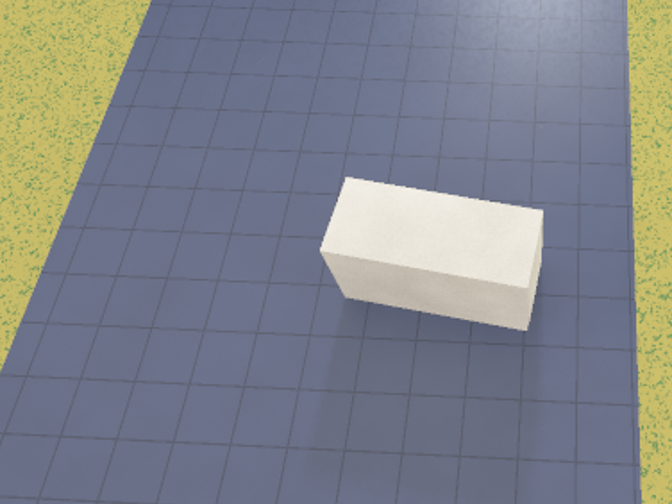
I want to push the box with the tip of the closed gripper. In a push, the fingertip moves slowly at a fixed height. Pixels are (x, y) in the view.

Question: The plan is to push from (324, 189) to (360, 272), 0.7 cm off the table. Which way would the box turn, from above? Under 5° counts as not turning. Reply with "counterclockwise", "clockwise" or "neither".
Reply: counterclockwise

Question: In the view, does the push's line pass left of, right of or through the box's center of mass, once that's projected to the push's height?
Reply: Left of it

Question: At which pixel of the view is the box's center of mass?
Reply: (439, 256)

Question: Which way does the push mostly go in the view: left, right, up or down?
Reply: down
